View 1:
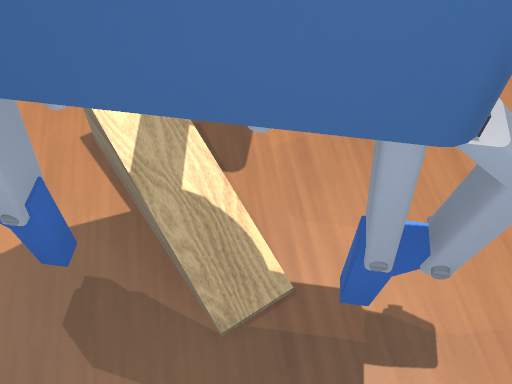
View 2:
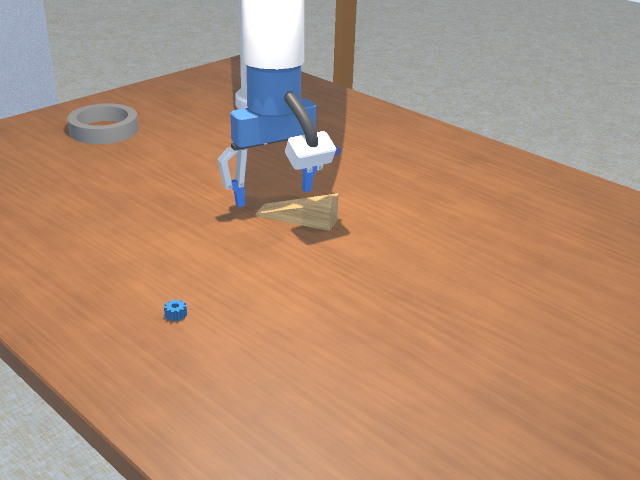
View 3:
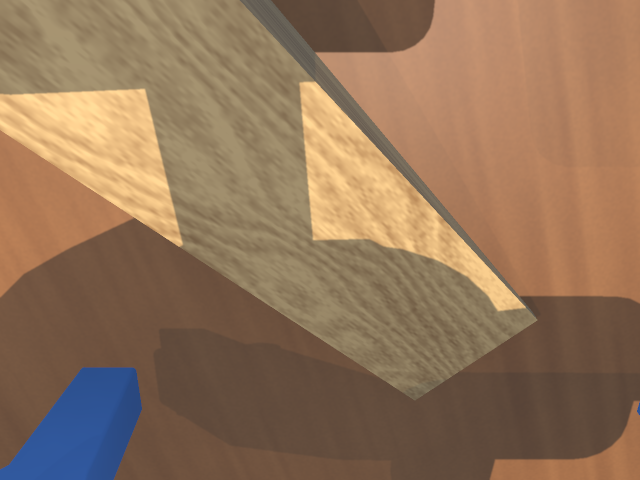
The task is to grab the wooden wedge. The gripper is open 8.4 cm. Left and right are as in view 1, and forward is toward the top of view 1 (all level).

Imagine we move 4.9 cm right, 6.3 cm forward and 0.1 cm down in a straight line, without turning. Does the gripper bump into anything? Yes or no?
Yes
